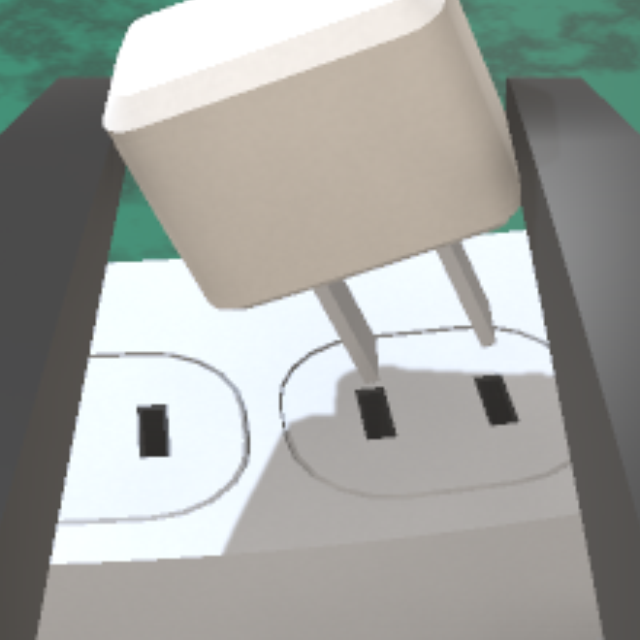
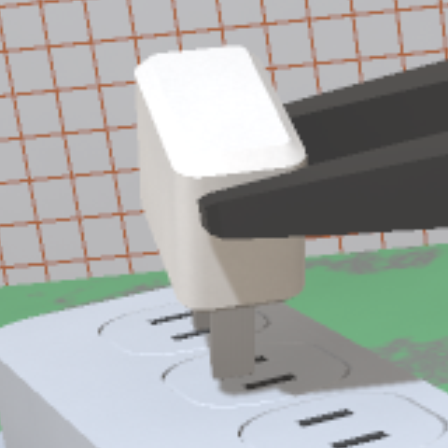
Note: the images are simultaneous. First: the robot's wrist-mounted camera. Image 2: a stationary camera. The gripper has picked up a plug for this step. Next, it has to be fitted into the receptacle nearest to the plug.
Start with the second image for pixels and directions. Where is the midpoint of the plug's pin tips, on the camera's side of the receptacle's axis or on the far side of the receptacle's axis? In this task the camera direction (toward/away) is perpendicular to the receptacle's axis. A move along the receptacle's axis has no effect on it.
camera's side
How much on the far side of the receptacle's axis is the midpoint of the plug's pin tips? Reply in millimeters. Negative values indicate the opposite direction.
-1.3
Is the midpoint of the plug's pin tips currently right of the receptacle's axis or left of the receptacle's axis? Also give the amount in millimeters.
left, 4.3 mm
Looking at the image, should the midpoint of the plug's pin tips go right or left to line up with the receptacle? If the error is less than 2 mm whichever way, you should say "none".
right
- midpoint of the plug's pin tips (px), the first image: [429, 346]
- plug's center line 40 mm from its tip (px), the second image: [218, 121]
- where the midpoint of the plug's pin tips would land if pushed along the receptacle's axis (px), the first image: [427, 378]
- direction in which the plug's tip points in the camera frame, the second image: [-0.07, 0.77, 0.63]
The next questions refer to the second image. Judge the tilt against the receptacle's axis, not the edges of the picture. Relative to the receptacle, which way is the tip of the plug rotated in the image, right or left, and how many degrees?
Left, 6 degrees
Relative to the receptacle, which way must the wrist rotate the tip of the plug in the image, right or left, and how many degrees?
Right, 6 degrees
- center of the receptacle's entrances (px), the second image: [255, 372]
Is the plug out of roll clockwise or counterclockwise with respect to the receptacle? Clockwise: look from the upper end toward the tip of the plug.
clockwise
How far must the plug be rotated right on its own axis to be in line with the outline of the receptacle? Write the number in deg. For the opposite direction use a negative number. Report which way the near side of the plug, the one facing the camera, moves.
+8
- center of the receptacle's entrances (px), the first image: [436, 406]
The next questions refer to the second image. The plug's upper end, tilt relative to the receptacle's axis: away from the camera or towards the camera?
towards
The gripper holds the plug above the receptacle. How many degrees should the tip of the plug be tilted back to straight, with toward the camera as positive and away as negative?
+22°
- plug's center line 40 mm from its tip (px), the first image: [277, 43]
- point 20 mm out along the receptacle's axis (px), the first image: [445, 252]
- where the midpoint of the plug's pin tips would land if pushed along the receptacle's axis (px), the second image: [227, 379]
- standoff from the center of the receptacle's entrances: 4.5 mm
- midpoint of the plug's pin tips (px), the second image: [223, 350]
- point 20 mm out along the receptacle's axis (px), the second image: [235, 245]
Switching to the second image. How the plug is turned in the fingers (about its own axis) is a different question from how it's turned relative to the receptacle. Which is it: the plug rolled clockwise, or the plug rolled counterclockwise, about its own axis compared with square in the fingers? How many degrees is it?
counterclockwise, 1°
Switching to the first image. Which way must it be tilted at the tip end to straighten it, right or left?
left
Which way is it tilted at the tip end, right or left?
right
